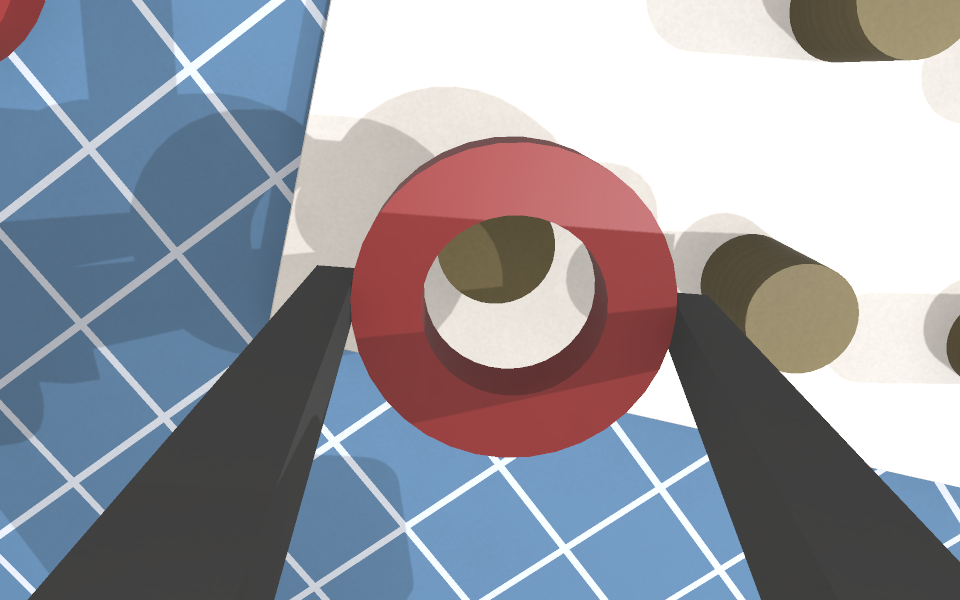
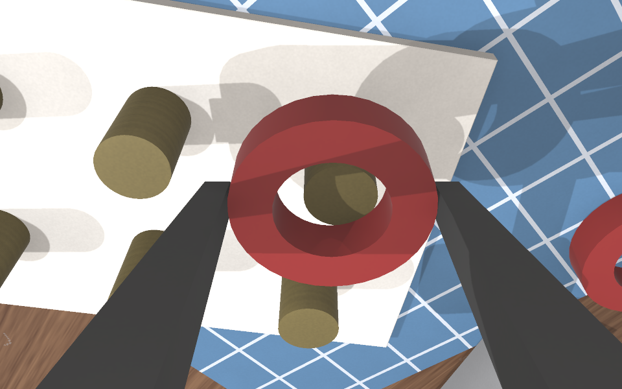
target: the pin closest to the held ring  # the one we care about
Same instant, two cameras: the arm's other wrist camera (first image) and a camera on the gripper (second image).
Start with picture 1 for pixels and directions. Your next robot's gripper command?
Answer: Move the held ring 6 mm toward the top of the picture. Then guide it straight on.
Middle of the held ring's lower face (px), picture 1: (509, 287)
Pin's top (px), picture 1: (496, 246)
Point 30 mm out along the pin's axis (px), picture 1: (507, 294)
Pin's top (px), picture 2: (340, 197)
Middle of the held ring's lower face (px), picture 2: (331, 182)
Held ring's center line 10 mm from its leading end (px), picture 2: (332, 207)
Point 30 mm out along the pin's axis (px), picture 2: (345, 282)
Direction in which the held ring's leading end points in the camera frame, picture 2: [0.01, -0.60, 0.80]
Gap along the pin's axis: 2 mm
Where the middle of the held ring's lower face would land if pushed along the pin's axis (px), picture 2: (331, 177)
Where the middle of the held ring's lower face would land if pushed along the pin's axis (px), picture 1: (508, 284)

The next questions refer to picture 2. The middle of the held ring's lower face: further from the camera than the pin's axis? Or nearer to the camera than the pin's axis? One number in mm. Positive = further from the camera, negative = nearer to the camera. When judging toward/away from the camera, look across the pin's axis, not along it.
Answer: -6

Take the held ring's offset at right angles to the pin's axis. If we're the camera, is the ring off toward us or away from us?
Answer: toward us

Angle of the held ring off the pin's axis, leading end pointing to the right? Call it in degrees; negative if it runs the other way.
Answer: 0
